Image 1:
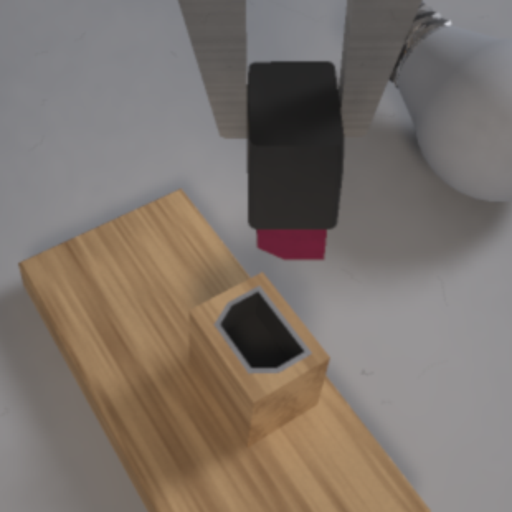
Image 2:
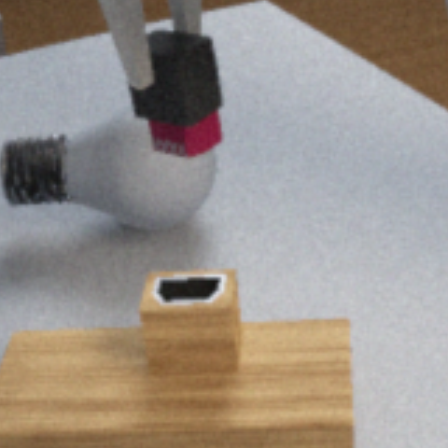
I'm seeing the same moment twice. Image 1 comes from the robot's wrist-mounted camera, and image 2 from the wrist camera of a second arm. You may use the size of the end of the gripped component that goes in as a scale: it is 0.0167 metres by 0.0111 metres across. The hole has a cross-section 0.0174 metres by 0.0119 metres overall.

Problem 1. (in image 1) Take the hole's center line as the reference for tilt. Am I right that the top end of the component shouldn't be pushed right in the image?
No

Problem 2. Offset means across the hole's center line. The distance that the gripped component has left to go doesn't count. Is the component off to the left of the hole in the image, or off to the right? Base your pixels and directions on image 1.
It's off to the right.

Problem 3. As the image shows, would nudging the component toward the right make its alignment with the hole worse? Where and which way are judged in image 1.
Yes

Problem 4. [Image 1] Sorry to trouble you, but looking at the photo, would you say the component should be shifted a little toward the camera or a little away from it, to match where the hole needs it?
away

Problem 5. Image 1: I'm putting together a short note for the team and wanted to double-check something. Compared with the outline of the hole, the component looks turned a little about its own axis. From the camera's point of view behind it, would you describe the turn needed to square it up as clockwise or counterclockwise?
Counterclockwise

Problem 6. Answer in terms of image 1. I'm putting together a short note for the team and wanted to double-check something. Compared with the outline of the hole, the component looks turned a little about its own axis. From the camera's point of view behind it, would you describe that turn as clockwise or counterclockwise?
Clockwise
